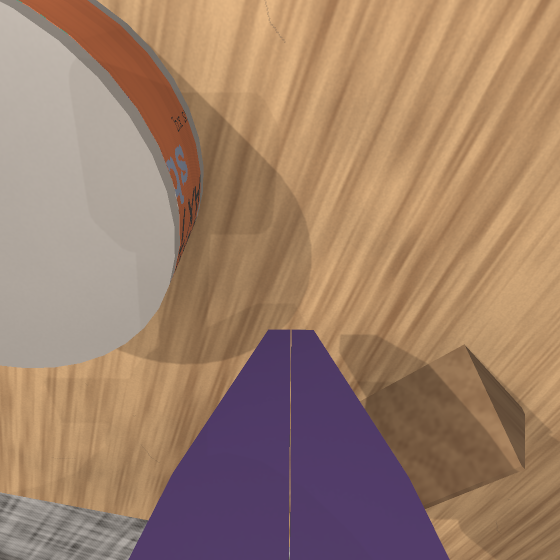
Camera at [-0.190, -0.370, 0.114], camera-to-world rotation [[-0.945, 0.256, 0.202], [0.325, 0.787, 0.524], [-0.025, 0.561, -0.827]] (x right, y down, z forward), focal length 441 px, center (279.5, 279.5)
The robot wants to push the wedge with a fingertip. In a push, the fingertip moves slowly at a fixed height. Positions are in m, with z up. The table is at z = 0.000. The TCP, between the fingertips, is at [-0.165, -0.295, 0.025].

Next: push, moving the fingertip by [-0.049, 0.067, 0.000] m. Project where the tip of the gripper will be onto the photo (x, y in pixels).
[496, 452]

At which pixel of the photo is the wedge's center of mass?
[427, 439]

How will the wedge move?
It slides, and turns clockwise by about 45° (seen from above).
